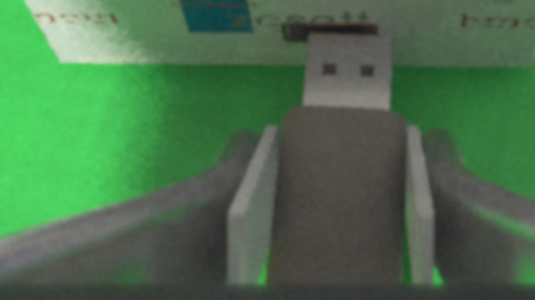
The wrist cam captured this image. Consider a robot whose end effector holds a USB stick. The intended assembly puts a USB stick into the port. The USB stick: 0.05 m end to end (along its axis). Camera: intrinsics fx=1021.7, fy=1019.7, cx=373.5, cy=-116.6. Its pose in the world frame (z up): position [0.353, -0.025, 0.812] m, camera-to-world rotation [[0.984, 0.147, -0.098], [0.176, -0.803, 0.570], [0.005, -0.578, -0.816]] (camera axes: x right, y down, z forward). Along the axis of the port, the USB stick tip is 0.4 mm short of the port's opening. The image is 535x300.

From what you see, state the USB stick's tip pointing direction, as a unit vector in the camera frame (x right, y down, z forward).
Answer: [0.05, -0.81, 0.58]
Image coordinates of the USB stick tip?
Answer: (351, 40)
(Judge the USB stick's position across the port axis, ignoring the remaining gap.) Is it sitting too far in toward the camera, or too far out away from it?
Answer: Too far out away from it
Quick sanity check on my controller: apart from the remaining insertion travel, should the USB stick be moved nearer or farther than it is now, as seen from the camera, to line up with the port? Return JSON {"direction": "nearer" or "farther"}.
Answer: {"direction": "nearer"}
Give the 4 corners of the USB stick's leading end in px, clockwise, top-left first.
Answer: (309, 31), (393, 35), (392, 49), (310, 45)
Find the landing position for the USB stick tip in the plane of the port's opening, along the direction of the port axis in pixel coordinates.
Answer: (351, 38)
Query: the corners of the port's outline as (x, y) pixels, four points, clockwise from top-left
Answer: (285, 24), (373, 25), (373, 40), (287, 40)
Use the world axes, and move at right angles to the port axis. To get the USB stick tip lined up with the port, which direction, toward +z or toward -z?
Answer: +z
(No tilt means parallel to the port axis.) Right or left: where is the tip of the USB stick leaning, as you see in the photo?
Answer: right
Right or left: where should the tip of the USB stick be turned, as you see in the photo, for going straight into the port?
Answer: left
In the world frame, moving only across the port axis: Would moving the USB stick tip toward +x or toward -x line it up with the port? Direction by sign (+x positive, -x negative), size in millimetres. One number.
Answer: -3.0
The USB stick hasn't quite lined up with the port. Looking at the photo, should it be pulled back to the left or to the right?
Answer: It should be pulled back to the left.
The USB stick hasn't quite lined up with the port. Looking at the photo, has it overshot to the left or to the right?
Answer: It has overshot to the right.
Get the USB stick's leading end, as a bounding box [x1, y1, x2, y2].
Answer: [309, 31, 393, 49]
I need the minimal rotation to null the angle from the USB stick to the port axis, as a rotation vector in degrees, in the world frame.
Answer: [0, 0, 3]
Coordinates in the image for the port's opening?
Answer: (330, 32)
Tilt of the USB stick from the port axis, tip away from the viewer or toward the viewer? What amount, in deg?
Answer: 0°
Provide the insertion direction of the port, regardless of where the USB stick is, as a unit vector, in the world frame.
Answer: [-0.17, 0.99, 0.00]
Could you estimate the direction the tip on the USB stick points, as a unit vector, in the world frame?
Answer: [-0.12, 0.99, 0.00]
